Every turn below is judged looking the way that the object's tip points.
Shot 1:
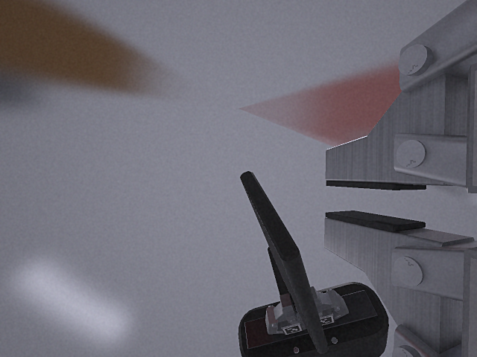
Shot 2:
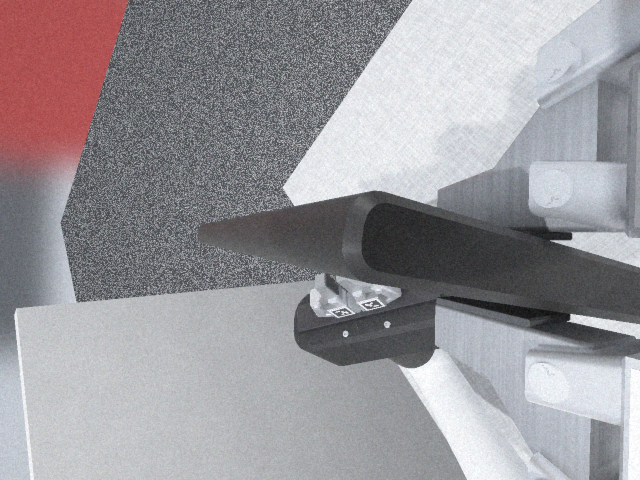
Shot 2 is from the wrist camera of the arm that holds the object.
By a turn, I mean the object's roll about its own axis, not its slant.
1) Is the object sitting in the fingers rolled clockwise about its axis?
Yes

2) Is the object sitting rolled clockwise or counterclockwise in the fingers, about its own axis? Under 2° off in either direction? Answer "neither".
Clockwise
